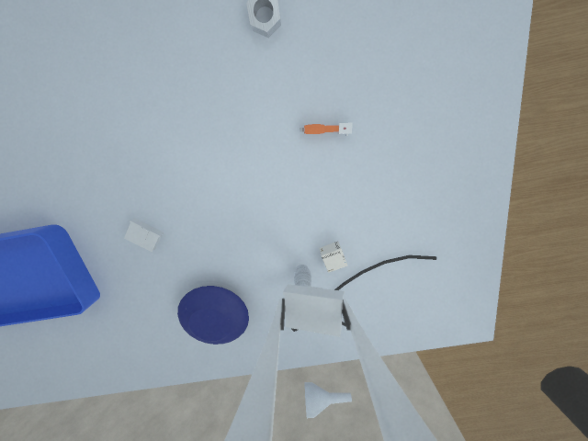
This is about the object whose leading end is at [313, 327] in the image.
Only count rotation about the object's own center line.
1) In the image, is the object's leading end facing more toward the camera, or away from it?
away
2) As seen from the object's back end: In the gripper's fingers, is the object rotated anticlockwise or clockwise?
clockwise
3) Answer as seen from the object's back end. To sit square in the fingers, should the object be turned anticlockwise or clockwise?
anticlockwise
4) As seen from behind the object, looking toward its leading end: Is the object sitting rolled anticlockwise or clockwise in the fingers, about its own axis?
clockwise
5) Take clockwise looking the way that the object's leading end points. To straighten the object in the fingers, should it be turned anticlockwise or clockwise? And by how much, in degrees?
anticlockwise, 16.4°
